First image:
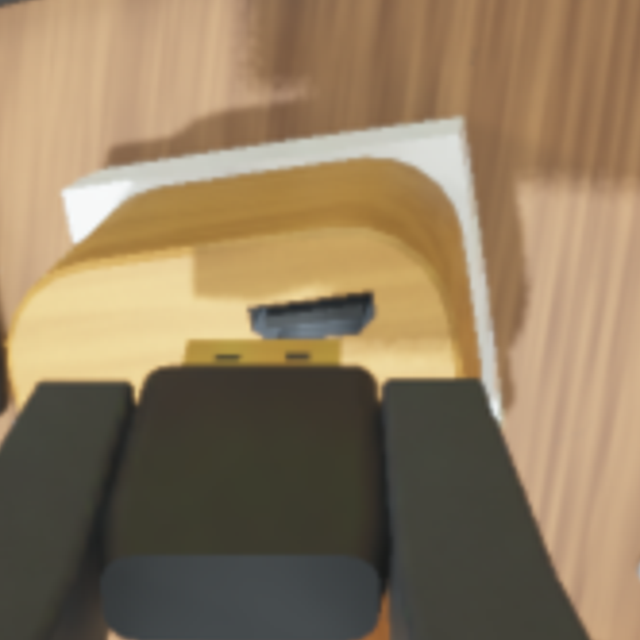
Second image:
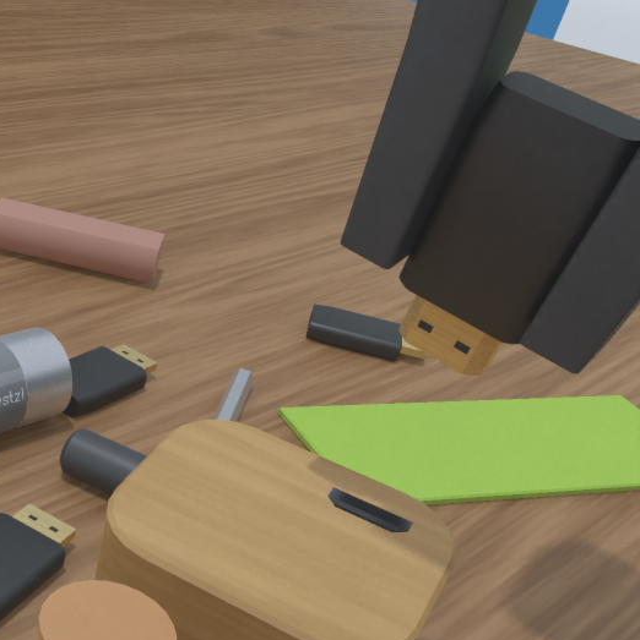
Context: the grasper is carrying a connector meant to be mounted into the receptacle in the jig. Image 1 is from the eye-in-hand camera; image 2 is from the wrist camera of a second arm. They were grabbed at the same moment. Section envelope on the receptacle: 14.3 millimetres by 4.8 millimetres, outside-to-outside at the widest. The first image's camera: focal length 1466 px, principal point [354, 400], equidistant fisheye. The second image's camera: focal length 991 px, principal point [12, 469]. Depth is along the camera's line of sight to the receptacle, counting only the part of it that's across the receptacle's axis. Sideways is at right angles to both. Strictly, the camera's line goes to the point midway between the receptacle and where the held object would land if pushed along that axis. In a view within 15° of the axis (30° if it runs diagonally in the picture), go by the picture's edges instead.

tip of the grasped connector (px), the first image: [265, 361]
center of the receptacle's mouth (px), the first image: [312, 319]
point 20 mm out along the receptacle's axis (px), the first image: [288, 381]
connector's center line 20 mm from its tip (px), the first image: [254, 460]
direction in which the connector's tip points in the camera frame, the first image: [-0.01, -0.42, 0.91]
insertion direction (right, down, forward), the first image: [0.09, -0.36, 0.93]
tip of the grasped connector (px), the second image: [438, 352]
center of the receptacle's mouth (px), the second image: [367, 511]
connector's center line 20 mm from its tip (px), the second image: [498, 243]
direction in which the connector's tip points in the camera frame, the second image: [-0.10, 0.67, 0.73]
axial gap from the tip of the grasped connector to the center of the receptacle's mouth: 30 mm
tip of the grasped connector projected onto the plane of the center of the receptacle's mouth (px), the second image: [379, 494]
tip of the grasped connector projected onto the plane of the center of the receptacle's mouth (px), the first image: [305, 270]
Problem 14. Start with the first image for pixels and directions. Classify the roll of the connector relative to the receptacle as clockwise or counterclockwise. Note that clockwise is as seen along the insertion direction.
clockwise
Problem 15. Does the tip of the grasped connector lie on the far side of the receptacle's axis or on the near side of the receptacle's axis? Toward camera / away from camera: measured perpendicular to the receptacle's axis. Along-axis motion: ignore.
near side
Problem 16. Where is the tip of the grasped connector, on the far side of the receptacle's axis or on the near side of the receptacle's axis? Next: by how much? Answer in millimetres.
5 mm to the near side
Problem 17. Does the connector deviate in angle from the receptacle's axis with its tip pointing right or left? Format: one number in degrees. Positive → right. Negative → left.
-7
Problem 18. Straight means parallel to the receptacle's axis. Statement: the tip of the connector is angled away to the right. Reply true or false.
false
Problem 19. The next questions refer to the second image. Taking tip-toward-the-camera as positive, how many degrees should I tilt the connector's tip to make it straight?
5 degrees
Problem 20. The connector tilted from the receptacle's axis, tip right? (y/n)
no
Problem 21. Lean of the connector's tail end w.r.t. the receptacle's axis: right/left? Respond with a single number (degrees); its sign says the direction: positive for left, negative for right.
-5
